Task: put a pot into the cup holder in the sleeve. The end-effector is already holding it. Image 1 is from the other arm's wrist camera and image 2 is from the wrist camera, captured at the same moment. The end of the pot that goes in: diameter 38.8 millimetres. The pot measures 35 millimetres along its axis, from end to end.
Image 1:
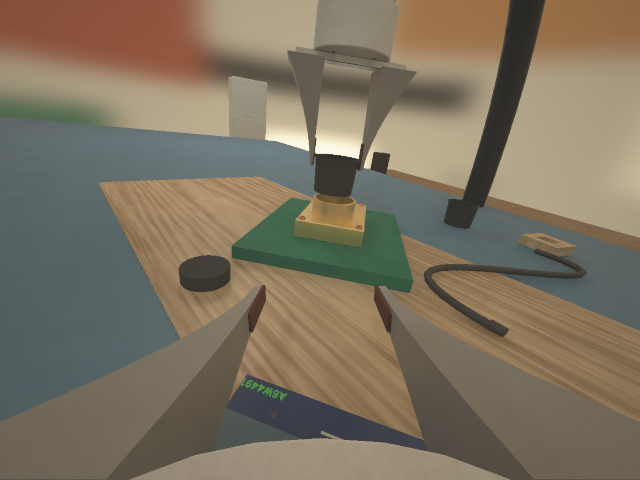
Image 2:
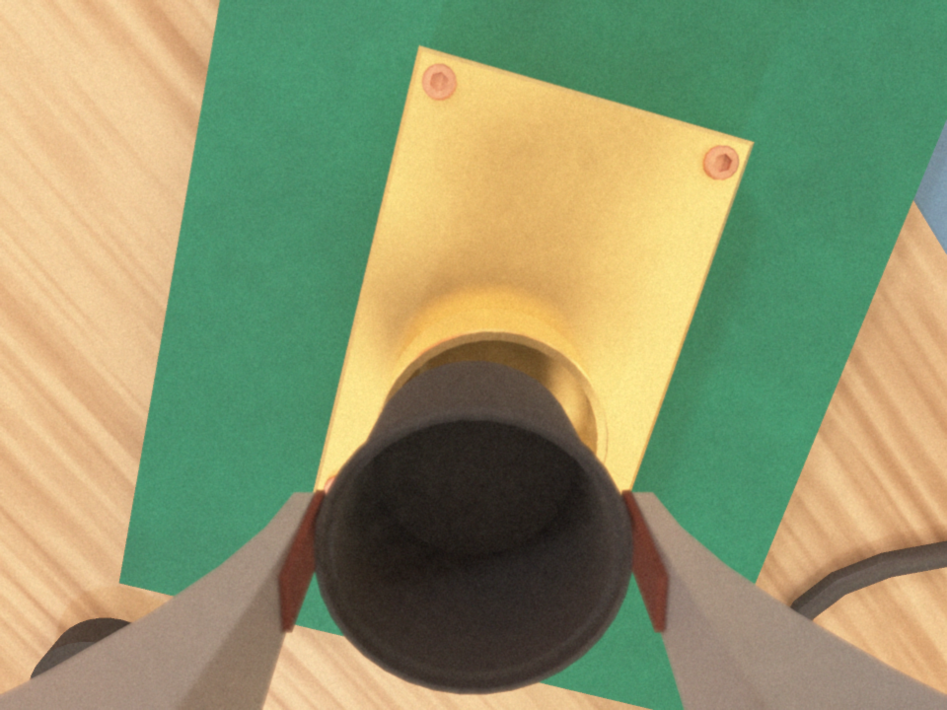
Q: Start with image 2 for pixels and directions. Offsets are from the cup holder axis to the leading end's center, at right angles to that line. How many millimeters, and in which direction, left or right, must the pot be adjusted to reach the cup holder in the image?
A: 3 mm, right
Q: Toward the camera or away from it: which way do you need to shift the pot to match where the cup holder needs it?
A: Toward
